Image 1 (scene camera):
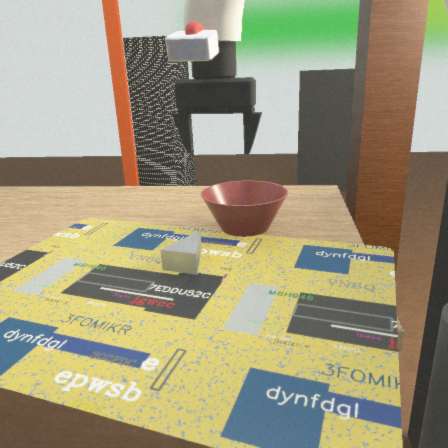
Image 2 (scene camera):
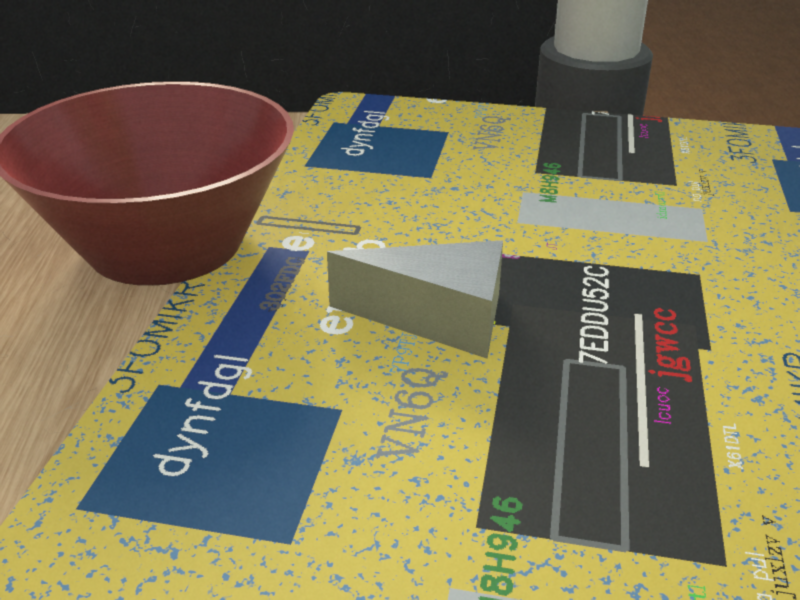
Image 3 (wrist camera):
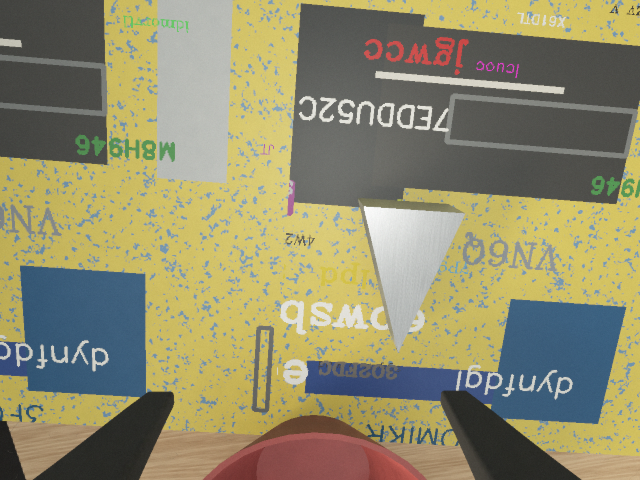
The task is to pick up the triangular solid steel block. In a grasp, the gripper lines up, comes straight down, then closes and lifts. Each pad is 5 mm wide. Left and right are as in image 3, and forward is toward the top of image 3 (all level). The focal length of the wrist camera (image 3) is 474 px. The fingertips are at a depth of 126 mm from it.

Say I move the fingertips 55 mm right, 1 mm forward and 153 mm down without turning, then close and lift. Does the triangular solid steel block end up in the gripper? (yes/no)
yes

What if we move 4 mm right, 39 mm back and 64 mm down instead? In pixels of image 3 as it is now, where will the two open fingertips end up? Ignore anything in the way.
[232, 396] and [402, 396]

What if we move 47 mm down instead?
[210, 325] and [405, 325]
